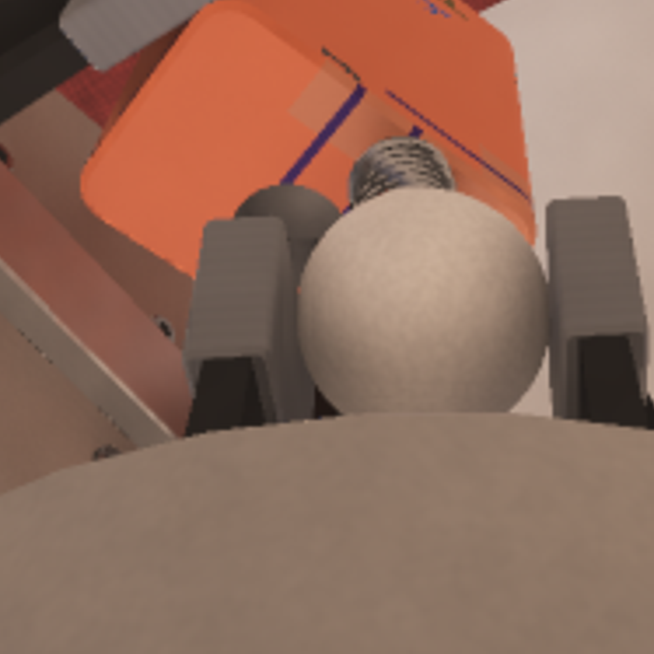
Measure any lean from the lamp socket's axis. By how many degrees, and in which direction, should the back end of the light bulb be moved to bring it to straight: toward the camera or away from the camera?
2°, toward the camera
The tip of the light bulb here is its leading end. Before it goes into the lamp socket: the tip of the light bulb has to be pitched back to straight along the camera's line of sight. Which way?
Away from the lens
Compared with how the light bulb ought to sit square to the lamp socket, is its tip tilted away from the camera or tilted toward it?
Toward it
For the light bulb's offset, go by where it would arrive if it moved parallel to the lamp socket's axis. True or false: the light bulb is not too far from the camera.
True
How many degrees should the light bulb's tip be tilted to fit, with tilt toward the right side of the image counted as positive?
6°
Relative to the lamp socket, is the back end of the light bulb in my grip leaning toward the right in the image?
Yes
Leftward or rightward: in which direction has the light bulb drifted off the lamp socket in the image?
Rightward
